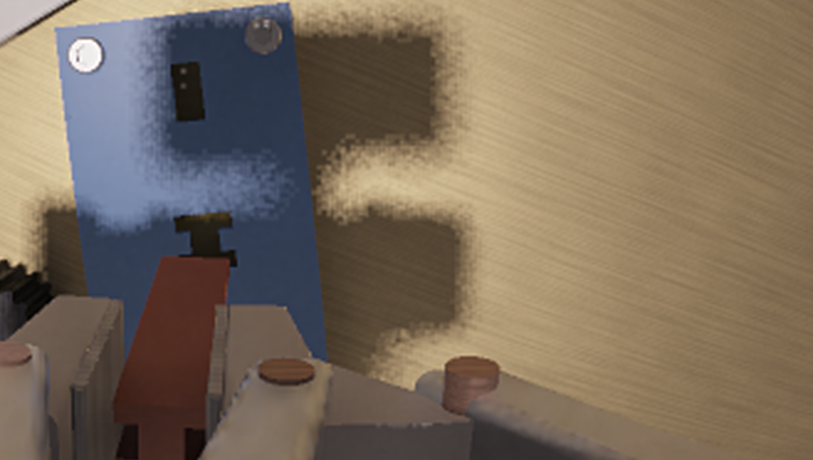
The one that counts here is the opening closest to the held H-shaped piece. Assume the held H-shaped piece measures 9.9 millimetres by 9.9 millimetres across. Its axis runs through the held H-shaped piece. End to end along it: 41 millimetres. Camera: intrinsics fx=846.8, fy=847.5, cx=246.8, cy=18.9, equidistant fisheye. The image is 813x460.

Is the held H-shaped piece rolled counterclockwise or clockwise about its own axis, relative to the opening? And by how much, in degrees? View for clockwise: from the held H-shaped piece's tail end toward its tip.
8° clockwise
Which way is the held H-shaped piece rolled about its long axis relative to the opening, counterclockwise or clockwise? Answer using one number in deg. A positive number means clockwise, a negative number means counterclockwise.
+8
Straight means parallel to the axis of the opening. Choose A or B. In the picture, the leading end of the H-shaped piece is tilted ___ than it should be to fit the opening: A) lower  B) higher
B
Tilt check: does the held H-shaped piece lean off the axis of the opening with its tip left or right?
Right
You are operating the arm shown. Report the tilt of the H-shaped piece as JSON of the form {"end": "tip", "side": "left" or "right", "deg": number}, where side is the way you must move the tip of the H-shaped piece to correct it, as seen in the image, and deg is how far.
{"end": "tip", "side": "left", "deg": 2}
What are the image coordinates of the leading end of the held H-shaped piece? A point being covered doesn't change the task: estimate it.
(195, 288)
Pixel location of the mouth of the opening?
(205, 241)
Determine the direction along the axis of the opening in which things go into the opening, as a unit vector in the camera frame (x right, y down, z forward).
[0.00, 0.02, 1.00]
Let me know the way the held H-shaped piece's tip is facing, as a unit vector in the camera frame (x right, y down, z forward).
[0.03, -0.11, 0.99]
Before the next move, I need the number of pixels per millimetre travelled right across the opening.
5.5
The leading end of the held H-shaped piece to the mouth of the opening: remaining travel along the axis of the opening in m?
Hard to tell when looking along the axis: about 0.0240 to 0.0410 m. A side view would help.
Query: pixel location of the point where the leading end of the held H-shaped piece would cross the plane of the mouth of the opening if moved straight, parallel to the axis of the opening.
(205, 241)
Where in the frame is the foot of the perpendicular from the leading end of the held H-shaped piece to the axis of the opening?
(194, 288)
